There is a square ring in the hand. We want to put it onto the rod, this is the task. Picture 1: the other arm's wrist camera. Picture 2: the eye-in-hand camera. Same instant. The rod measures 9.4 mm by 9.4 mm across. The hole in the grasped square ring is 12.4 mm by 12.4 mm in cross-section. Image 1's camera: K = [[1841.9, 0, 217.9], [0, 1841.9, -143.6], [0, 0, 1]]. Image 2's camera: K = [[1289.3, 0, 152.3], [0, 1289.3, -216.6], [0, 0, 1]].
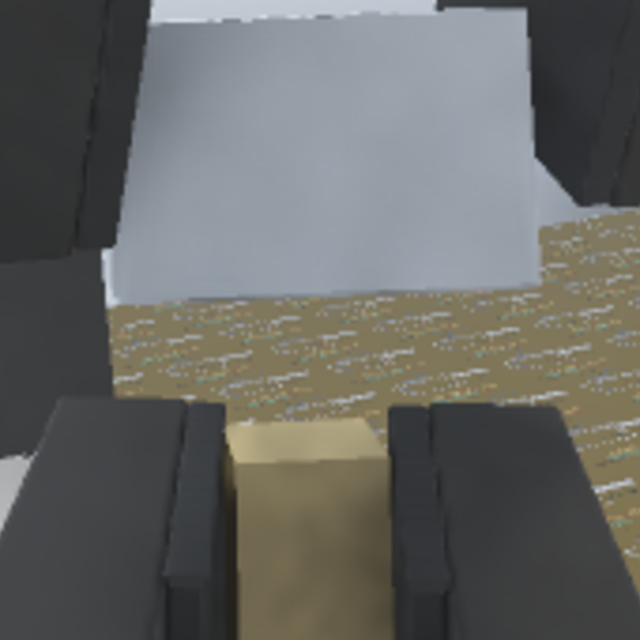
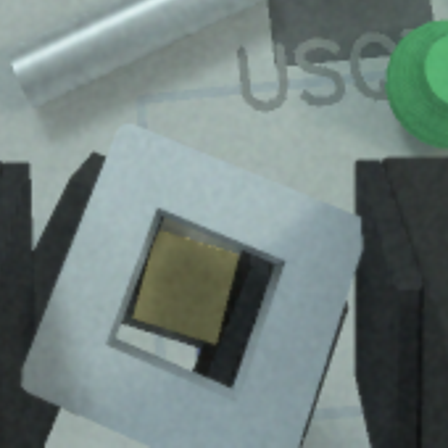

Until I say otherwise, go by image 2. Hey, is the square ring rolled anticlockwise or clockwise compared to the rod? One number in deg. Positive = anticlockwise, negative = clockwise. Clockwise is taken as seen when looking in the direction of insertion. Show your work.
Across its leading end, its midline runs from (84,252) to (311,350)
Matched to the rod, that would run from (80,264) to (315,337)
So it's rolled about 6° clockwise
Answer: -6
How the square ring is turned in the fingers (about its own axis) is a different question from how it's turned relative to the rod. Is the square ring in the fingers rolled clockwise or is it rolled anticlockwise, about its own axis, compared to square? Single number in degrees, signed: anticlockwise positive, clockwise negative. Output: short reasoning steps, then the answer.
Across its leading end, its midline runs from (84,252) to (311,350)
Square in the fingers, that would run from (74,301) to (318,299)
So it's rolled about 22° clockwise
Answer: -22
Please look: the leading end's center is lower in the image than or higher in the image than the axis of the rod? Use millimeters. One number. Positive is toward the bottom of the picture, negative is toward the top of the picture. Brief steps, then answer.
Leading end at (196,300), rod at (186,286)
Gap along the axis ≈ 10.8 mm
Pushed straight on, it lands at (195,295)
Its miss has a component of 8.9 px toward the bottom of the picture
Scale that way ≈ 9.88 px/mm
Offset = 8.9 / 9.88 = 0.9 mm
Answer: 0.9
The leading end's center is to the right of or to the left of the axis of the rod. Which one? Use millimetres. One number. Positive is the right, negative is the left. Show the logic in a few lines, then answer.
Leading end at (196,300), rod at (186,286)
Gap along the axis ≈ 10.8 mm
Pushed straight on, it lands at (195,295)
Its miss has a component of 9.3 px to the right
Scale that way ≈ 9.21 px/mm
Offset = 9.3 / 9.21 = 1.0 mm
Answer: 1.0
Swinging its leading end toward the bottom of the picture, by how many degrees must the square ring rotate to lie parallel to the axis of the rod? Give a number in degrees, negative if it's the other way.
-2
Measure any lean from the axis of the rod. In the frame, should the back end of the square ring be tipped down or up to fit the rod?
down
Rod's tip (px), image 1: (302,440)
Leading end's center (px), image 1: (318,268)
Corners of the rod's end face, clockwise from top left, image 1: (221,424), (363,418), (388,456), (235,464)
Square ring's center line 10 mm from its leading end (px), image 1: (311,108)
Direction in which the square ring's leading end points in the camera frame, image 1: [0.04, 1.00, -0.08]
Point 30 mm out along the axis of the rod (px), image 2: (186,300)
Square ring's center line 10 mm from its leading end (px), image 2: (196,301)
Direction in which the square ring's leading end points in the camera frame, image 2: [0.03, 0.36, 0.93]
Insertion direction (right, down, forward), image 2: [0.02, 0.33, 0.94]
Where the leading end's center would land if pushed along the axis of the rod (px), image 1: (322,441)
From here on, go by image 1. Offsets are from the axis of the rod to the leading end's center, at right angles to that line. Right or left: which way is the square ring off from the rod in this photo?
It's off to the right.
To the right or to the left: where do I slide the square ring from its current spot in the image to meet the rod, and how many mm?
To the left, 1.3 mm
